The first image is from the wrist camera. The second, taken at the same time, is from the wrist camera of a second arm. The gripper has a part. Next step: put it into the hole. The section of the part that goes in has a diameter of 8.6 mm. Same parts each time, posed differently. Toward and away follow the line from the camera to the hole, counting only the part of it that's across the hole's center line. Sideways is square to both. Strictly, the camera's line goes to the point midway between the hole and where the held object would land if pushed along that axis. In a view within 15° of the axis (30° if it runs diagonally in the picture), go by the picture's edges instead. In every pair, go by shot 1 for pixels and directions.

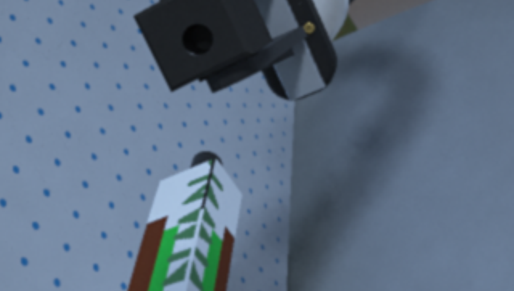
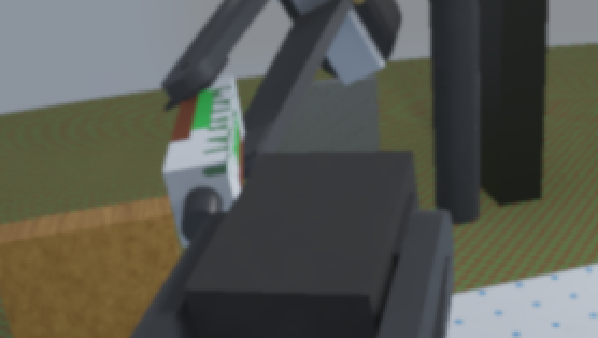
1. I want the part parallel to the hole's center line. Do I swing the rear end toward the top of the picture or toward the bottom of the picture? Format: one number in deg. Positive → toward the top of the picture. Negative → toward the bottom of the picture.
21
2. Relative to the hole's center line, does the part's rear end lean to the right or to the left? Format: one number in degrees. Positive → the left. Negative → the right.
-3
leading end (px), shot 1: (207, 162)
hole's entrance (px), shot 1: (197, 39)

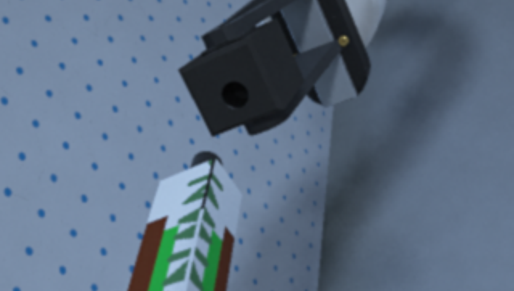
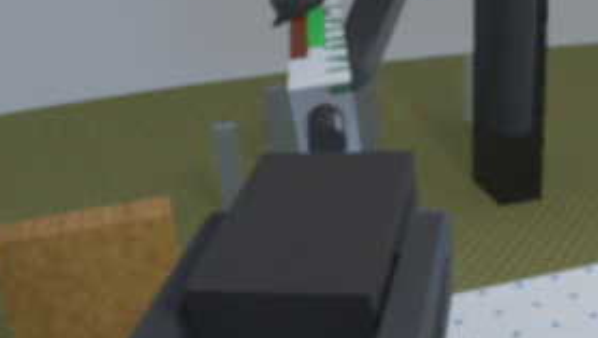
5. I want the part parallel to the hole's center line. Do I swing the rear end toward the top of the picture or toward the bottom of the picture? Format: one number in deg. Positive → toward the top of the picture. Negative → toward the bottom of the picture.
15
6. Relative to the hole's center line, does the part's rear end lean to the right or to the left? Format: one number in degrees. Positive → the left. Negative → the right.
-7
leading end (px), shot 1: (207, 162)
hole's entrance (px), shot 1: (234, 95)

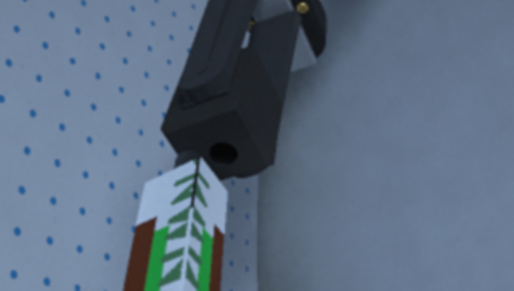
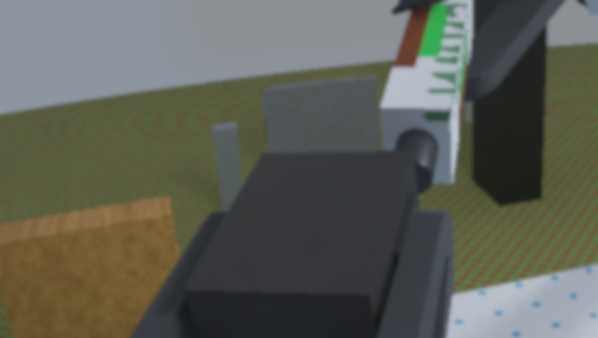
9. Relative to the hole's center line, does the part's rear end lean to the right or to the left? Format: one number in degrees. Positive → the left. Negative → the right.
-4
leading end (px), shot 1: (190, 162)
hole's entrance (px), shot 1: (223, 154)

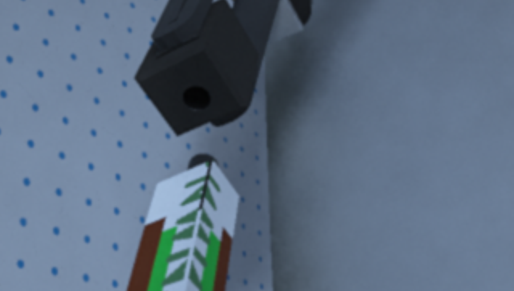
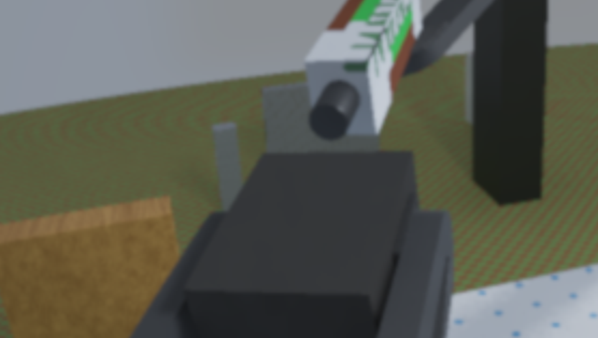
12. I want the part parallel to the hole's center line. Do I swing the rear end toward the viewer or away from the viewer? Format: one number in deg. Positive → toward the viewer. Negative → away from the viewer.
-1
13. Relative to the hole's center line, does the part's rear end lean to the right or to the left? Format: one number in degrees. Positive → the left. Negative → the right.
0
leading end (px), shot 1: (203, 165)
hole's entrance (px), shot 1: (196, 98)

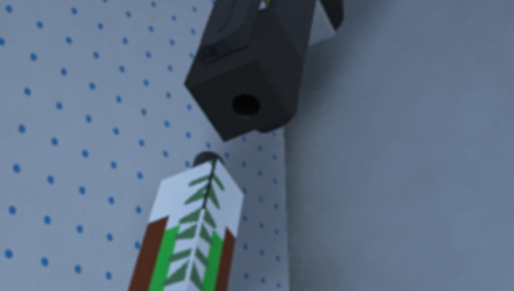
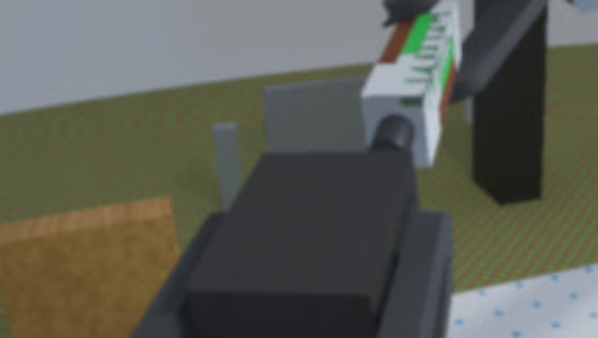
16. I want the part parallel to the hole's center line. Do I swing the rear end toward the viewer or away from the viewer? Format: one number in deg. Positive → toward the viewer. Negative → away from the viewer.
0
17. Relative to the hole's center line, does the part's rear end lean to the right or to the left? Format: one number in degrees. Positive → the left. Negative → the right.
0
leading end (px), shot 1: (209, 162)
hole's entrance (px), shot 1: (246, 105)
